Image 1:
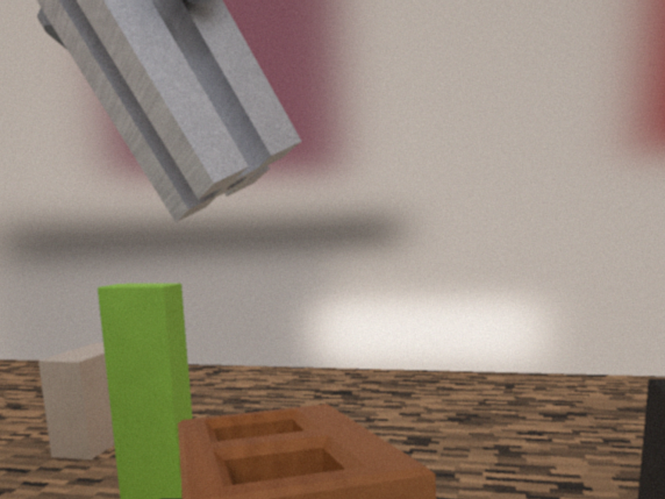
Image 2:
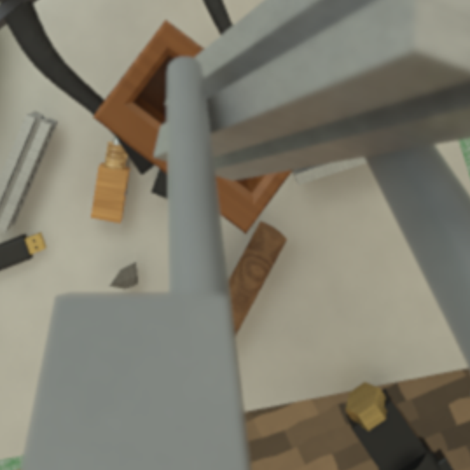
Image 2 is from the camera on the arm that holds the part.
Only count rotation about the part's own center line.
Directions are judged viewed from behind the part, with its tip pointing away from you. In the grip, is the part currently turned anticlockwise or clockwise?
clockwise
